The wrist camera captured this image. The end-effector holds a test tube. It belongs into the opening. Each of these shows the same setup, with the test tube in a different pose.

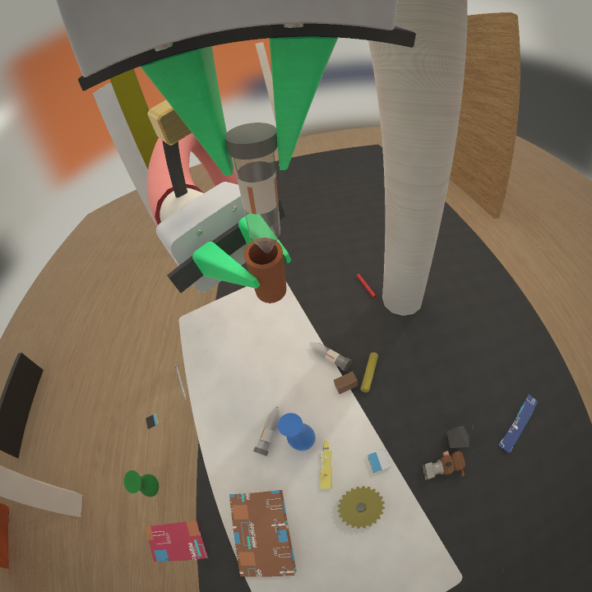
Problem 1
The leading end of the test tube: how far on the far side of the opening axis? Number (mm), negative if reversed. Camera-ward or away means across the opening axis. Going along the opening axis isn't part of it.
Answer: -1

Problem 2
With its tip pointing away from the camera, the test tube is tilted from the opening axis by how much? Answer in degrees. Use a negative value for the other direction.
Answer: -2.6
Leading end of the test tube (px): (267, 250)

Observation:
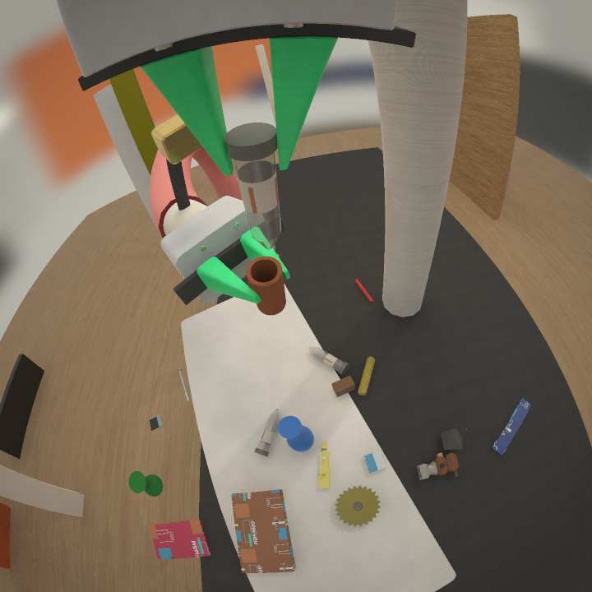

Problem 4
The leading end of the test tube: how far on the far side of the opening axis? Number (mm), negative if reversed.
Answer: 4

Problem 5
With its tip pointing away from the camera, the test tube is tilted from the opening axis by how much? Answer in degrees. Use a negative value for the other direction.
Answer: 0.0
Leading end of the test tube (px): (268, 246)

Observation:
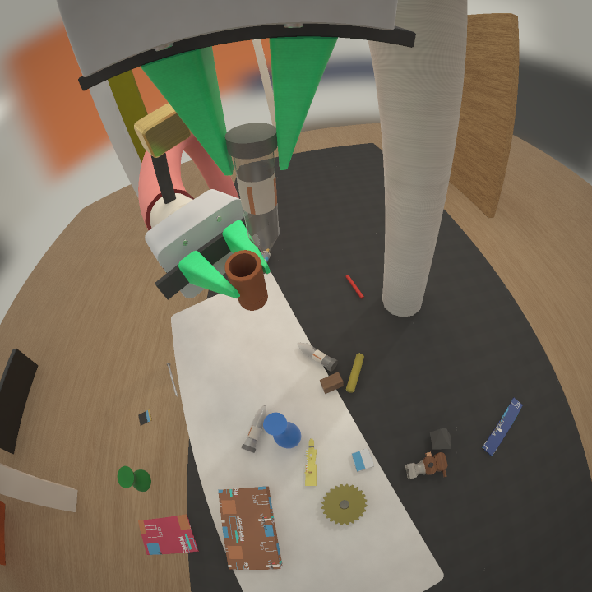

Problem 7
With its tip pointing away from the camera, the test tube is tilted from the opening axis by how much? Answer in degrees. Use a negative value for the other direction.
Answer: -4.4
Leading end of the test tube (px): (266, 251)

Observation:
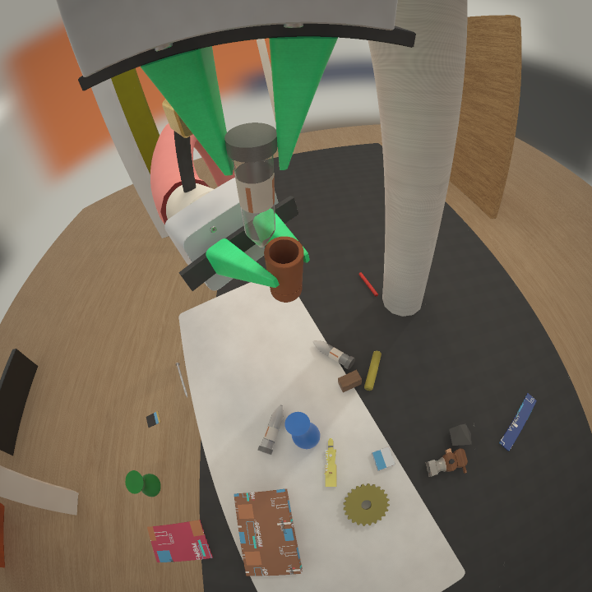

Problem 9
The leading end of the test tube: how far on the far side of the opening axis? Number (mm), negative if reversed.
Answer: 7

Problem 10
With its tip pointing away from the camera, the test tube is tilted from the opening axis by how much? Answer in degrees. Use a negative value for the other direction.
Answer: 1.4
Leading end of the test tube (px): (261, 244)

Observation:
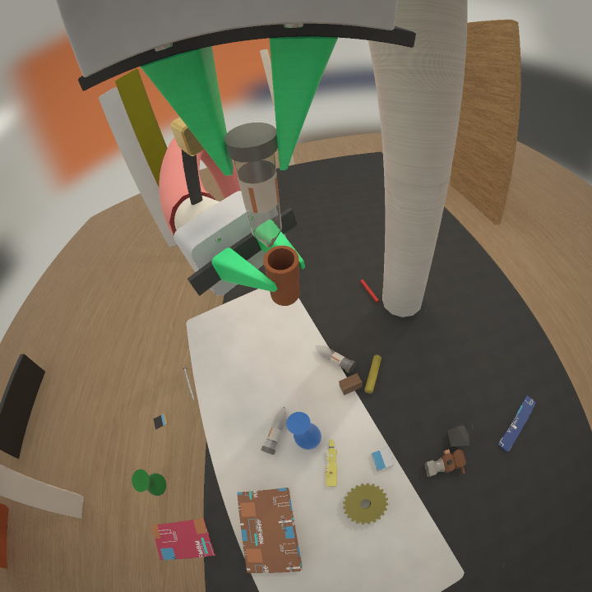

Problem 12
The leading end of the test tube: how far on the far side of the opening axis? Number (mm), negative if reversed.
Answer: -1

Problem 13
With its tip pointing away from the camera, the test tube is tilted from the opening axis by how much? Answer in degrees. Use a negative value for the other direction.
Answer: 3.0
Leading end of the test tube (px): (269, 244)

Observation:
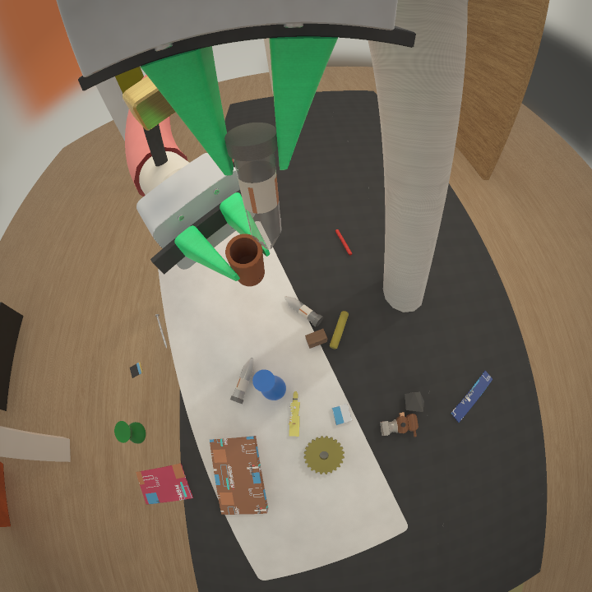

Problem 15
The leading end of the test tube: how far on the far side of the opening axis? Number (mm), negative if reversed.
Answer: -3

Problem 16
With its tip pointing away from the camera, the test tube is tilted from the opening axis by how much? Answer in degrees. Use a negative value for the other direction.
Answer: -16.1
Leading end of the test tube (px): (268, 246)

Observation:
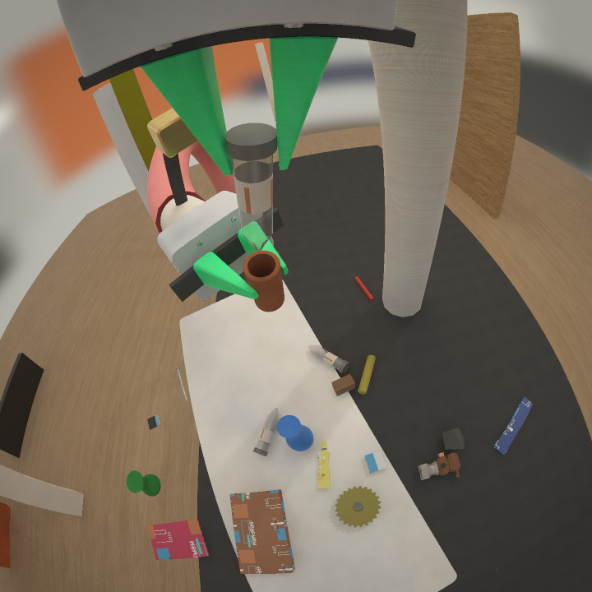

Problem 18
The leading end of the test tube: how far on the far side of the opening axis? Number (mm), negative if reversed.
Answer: 5
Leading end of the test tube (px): (258, 247)
